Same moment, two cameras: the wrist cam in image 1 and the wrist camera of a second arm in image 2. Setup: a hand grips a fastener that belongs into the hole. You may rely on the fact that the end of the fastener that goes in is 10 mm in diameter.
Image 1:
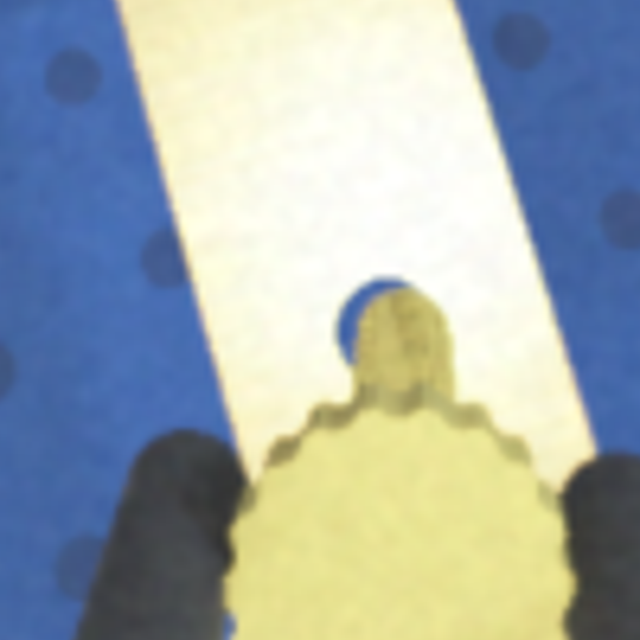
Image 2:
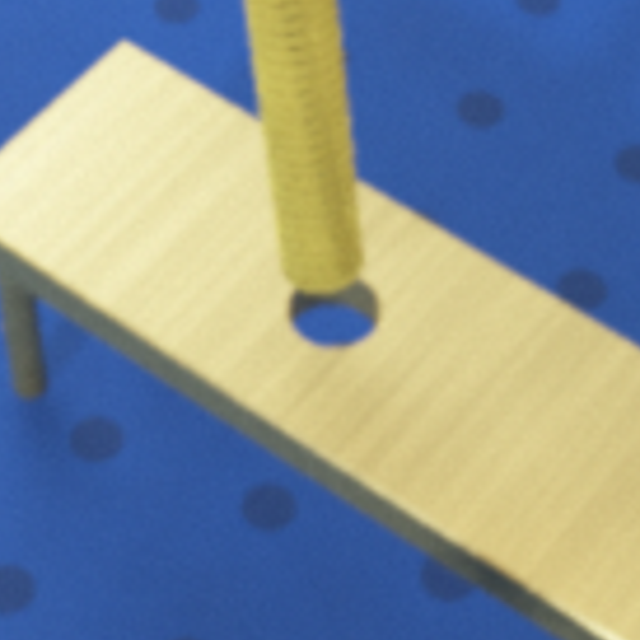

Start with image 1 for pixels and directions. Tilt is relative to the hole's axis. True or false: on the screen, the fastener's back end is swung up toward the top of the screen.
False
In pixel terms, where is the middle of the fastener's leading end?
(405, 336)
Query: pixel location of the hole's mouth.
(387, 331)
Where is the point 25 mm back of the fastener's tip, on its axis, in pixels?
(403, 409)
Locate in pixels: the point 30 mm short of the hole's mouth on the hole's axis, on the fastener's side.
(383, 349)
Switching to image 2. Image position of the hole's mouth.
(334, 309)
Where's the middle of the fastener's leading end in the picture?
(322, 266)
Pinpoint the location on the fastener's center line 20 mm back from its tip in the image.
(307, 135)
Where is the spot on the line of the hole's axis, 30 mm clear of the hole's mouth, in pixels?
(341, 149)
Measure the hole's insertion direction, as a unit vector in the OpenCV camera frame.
[-0.03, 0.62, 0.78]
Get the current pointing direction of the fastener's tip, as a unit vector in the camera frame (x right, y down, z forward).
[0.08, 0.74, 0.67]
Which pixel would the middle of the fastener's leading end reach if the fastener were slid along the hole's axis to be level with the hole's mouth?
(320, 317)
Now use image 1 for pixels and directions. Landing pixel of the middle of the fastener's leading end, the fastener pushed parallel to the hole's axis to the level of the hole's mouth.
(405, 331)
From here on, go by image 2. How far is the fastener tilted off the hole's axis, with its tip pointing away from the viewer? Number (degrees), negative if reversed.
-9.1
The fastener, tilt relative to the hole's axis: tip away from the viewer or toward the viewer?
toward
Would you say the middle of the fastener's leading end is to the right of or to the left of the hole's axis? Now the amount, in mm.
1.6 mm left
